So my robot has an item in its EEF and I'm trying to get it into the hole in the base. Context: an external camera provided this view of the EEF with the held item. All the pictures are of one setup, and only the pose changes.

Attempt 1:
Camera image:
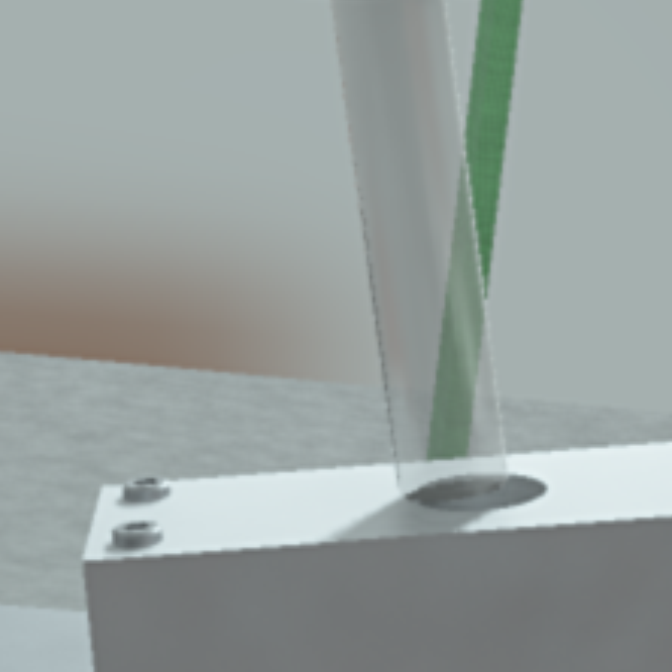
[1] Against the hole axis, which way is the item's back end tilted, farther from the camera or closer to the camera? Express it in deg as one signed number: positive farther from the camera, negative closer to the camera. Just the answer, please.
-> 6

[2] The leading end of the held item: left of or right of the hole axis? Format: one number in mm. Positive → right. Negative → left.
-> -2.8

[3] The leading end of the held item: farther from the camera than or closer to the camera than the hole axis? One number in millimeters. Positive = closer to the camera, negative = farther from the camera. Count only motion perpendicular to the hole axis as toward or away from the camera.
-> 1.8

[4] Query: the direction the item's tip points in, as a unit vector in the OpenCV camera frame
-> [0.14, 0.98, 0.11]

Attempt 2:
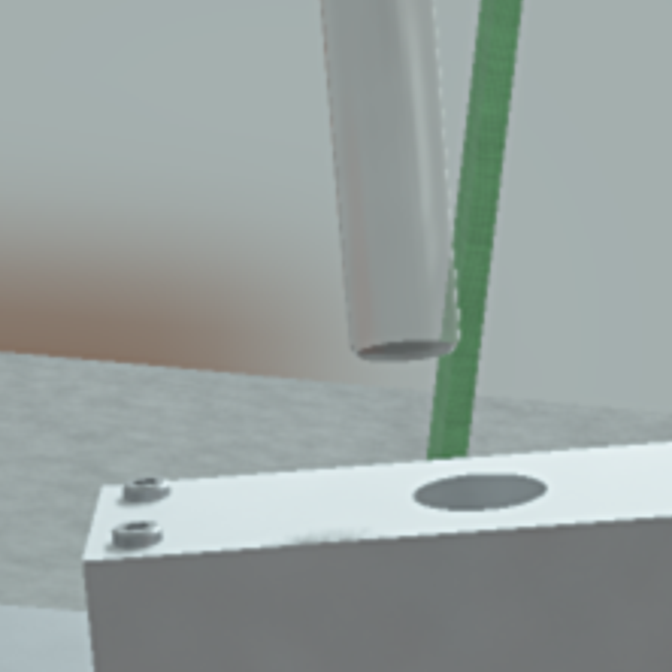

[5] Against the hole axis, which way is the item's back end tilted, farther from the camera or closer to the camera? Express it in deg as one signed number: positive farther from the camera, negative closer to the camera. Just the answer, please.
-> 1

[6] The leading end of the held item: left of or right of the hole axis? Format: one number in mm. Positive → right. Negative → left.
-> -7.0

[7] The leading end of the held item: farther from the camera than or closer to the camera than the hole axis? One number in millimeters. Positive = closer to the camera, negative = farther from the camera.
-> -1.7

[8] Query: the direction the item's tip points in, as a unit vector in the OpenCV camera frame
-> [0.09, 0.98, 0.20]

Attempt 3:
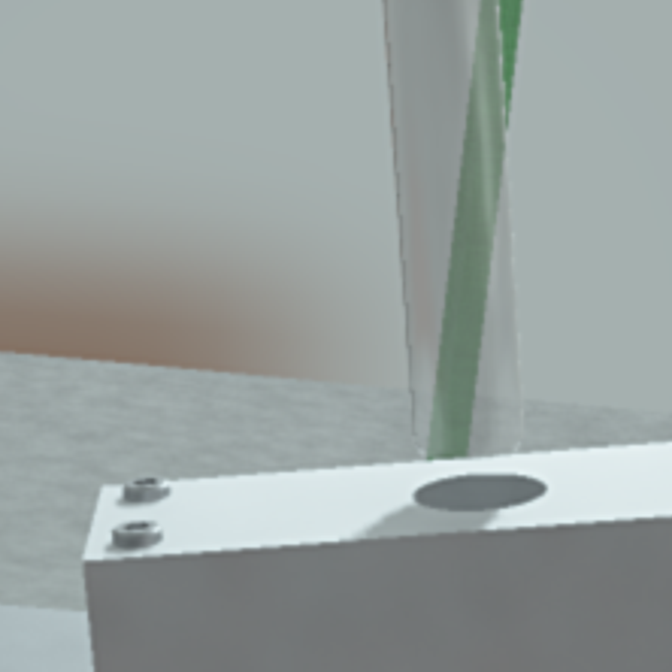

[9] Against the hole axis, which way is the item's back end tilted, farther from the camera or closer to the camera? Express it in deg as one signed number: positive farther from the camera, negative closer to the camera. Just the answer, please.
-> 0

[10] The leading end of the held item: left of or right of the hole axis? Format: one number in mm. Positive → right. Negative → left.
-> -0.8

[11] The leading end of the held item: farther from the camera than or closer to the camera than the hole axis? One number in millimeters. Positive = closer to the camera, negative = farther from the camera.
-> 0.7

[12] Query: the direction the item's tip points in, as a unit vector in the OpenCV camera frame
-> [0.08, 0.97, 0.22]

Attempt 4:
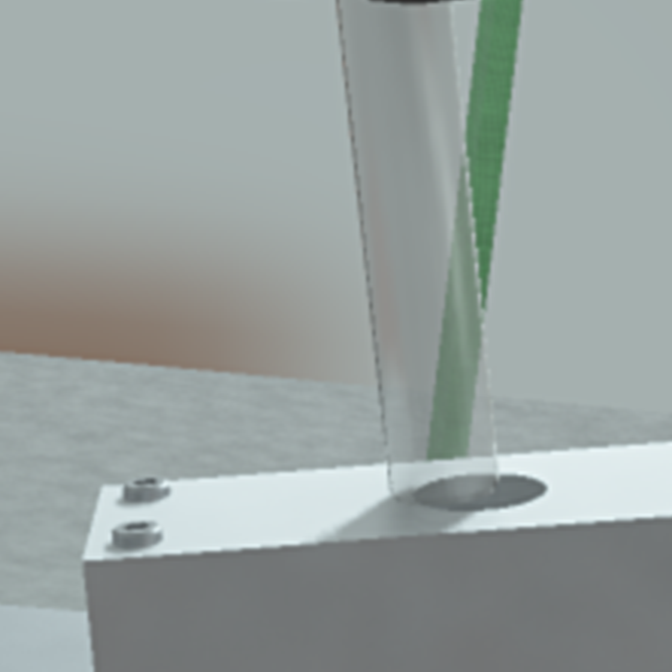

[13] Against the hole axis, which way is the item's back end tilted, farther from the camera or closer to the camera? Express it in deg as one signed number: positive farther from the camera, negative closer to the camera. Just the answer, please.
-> 1

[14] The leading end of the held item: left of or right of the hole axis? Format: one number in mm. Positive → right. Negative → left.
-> -3.8

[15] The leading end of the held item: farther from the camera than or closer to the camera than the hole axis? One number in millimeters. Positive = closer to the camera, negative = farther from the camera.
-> 0.6

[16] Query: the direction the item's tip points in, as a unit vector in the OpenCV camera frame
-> [0.11, 0.97, 0.19]

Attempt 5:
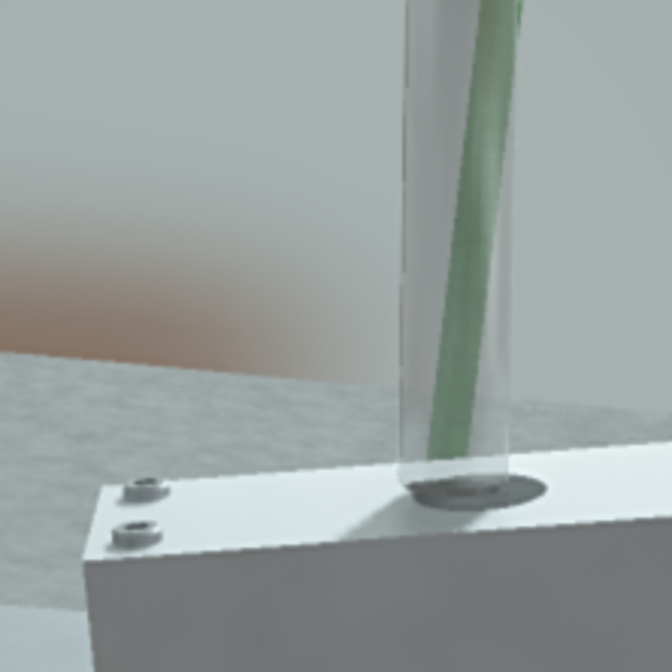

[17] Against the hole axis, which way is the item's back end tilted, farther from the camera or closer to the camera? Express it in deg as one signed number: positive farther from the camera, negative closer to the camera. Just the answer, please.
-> 6

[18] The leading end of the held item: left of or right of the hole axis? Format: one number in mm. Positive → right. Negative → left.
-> -2.9

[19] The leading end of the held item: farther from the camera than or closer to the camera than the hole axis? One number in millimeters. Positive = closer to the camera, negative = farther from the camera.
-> 0.8

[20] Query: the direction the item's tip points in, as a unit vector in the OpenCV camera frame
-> [-0.01, 0.99, 0.11]

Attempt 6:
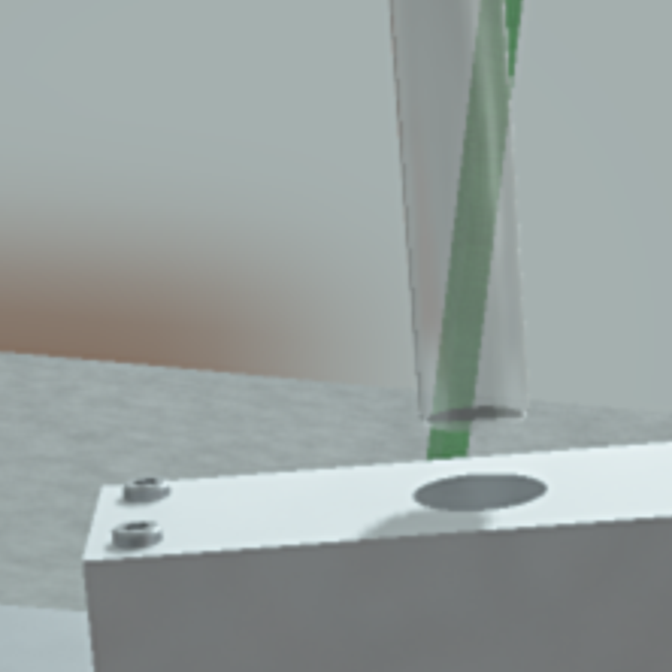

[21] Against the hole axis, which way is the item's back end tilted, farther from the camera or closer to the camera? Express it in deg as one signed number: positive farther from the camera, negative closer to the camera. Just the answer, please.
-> 0

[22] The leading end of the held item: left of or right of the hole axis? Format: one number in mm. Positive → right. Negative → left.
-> 0.0

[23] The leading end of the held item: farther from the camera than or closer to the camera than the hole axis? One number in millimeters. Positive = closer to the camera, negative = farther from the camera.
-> 0.0

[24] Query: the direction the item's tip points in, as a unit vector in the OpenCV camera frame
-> [0.08, 0.97, 0.21]

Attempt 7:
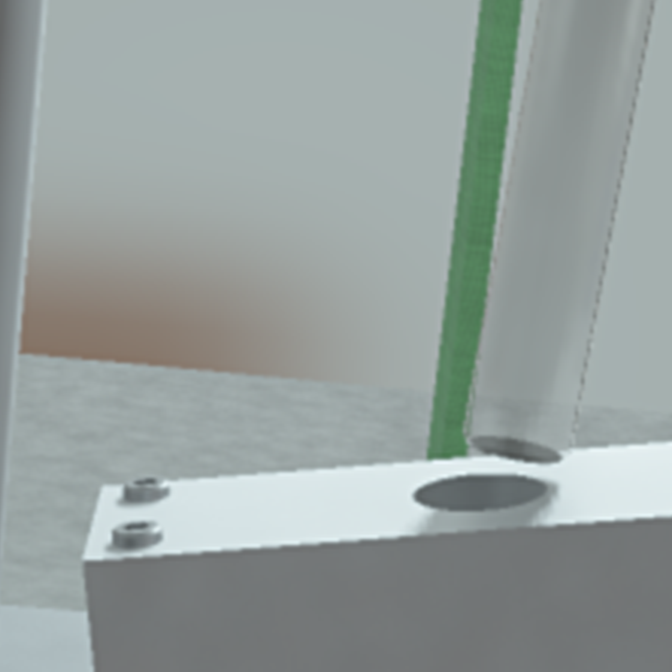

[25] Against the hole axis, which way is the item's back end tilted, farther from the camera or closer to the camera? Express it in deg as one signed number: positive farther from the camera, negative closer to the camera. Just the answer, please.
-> 2

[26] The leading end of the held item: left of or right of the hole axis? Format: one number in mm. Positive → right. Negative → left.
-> 4.3

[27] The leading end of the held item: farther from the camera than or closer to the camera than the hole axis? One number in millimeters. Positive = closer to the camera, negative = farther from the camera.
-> -3.4

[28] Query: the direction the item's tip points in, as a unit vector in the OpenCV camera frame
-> [-0.16, 0.97, 0.19]

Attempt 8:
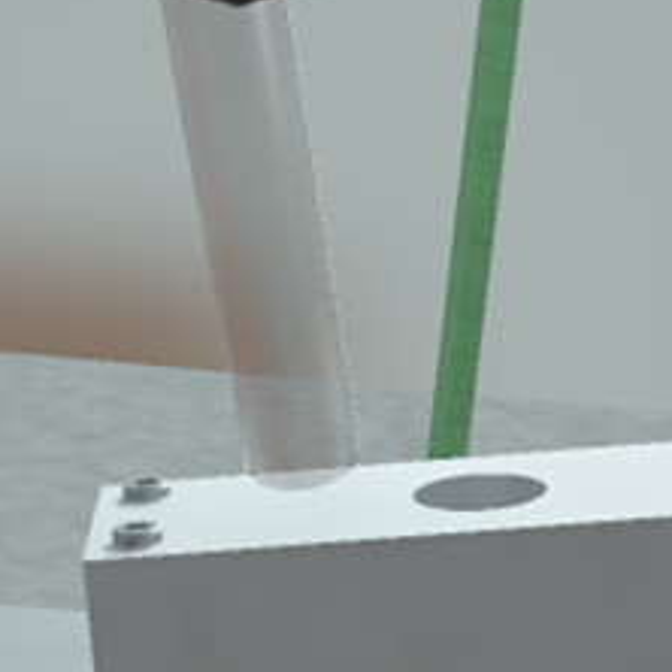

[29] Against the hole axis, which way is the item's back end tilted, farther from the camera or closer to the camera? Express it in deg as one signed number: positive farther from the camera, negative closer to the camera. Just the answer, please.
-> -11

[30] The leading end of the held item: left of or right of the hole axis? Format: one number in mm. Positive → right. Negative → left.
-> -18.5

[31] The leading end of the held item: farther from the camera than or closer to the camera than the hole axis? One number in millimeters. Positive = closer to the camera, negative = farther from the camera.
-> 11.3

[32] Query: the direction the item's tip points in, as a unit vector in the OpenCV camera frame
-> [0.16, 0.91, 0.39]
